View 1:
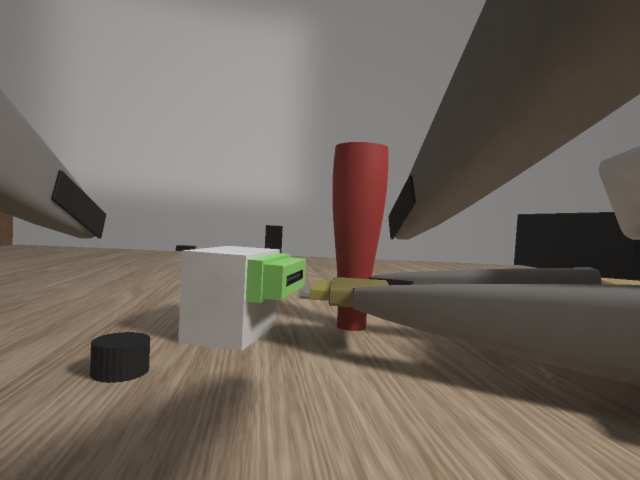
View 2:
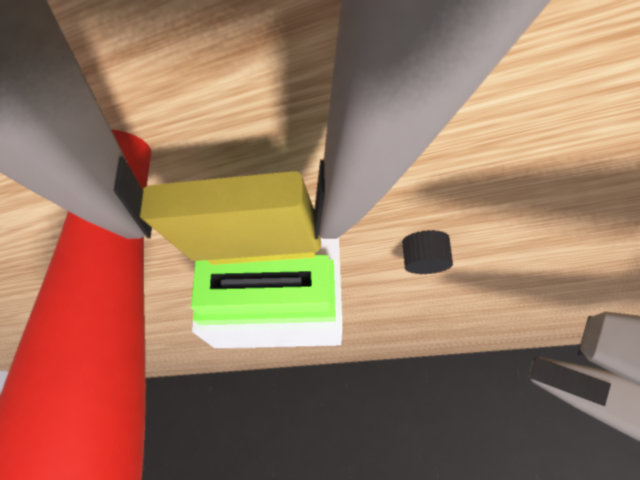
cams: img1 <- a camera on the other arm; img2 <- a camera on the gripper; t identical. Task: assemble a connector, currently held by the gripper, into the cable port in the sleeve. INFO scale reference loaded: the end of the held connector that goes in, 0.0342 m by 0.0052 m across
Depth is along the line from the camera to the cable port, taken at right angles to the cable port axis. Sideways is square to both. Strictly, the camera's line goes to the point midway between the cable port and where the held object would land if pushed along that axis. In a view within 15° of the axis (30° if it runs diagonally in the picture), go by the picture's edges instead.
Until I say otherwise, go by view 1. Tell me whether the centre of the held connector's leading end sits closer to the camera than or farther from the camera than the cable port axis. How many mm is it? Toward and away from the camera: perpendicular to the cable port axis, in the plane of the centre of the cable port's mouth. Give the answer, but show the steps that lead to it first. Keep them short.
View 1: leading end at (313, 288), cable port at (295, 277)
View 2: leading end at (263, 253), cable port at (260, 280)
Let g be the gap along the axis, d the offset away from view 1's camera, and s the offset downward in view 1
s ≈ 5.5 mm
In view 1 it looks 10.6 mm out along the axis: 0.97 g + 0.26 d = 10.6
In view 2 it looks 4.2 mm across the axis (right is positive): -0.82 d + 0.57 s = 4.2
Solving: g = 11.3 mm, d = -1.3 mm
So: closer, 1.3 mm

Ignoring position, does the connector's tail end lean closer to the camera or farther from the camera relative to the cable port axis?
farther

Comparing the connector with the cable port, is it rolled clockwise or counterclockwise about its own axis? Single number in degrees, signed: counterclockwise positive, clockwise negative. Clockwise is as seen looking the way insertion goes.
0

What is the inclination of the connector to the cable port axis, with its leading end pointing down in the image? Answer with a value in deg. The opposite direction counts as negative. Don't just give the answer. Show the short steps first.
Leading end at (313, 288)
20 mm back along its center line: (349, 291)
If it were straight, that would be at (349, 292)
The difference has a component of 0.9 px up in the image
At about 1.85 px/mm, that's 0.9 / 1.85 = 0.5 mm
Its tail end leans asin(0.5 / 20) = 1° that way, so its leading end points down in the image
So: 1

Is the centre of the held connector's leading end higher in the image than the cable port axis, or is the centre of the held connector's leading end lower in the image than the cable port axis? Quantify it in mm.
lower, 5.5 mm

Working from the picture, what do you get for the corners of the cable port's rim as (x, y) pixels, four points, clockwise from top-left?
(286, 276), (303, 269), (302, 278), (286, 287)

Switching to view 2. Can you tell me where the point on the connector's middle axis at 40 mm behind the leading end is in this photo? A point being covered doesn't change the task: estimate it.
(221, 197)

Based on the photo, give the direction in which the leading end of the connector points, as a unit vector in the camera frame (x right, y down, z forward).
[0.15, 0.37, 0.92]

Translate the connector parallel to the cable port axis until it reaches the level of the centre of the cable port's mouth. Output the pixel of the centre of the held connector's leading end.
(267, 265)

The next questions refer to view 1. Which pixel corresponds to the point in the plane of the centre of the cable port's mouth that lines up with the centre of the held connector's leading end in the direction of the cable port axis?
(293, 287)

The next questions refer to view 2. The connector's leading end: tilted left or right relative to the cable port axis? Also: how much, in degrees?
right, 6°

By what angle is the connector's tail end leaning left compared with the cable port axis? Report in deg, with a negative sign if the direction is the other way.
6
